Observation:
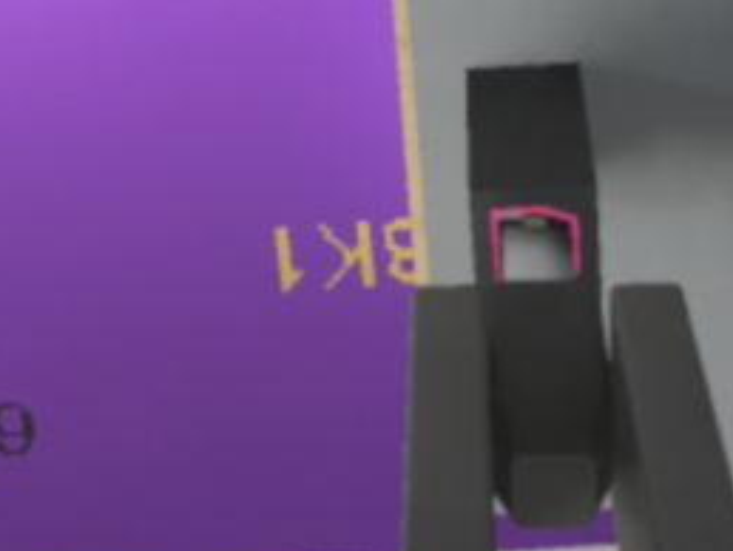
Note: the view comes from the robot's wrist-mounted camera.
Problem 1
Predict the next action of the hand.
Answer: Turn the gripped item 3 degrees anticlockwise, as seen from its rear end. Then slide it straight in.

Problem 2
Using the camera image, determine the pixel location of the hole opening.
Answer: (536, 246)

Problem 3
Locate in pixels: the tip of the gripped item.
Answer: (536, 255)

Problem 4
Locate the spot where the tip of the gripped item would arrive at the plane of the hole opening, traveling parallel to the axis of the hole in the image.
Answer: (535, 247)

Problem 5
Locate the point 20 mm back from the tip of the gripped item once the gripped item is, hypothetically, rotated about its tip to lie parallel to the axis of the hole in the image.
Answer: (547, 381)
